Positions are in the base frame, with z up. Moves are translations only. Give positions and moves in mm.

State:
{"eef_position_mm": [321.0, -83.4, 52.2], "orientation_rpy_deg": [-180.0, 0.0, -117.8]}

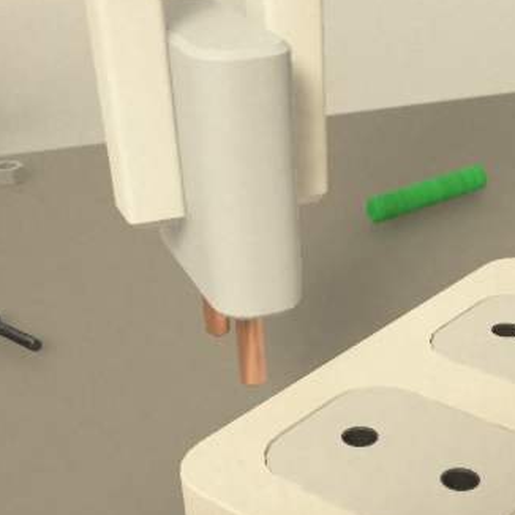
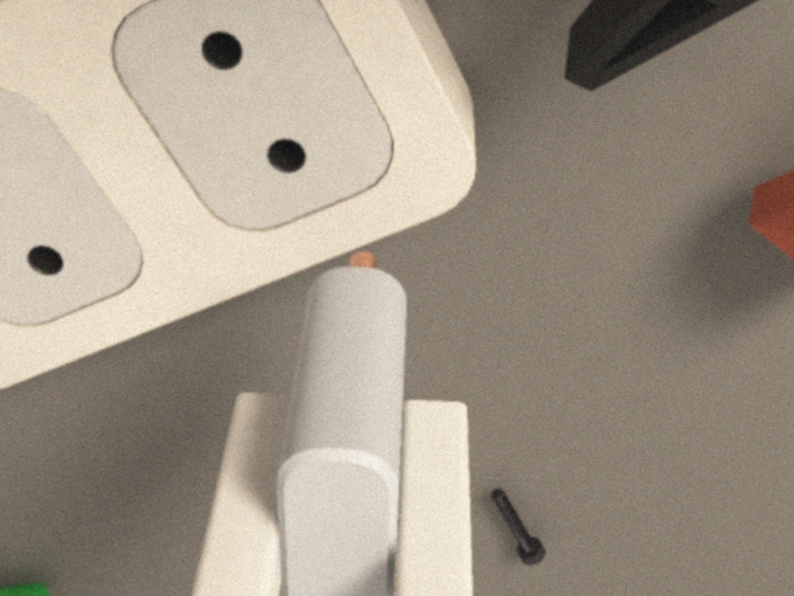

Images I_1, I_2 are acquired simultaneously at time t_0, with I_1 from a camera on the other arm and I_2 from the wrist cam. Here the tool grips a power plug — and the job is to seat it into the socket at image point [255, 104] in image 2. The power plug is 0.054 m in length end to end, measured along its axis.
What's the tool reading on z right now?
52.2 mm

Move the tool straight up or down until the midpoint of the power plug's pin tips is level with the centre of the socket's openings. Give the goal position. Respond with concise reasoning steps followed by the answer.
Now at [321.0, -83.4, 52.2]
Move by [0.0, 0.0, -5.3]
x: 321.0 + 0.0 = 321.0
y: -83.4 + 0.0 = -83.4
z: 52.2 - 5.3 = 46.9
So: [321.0, -83.4, 46.9]
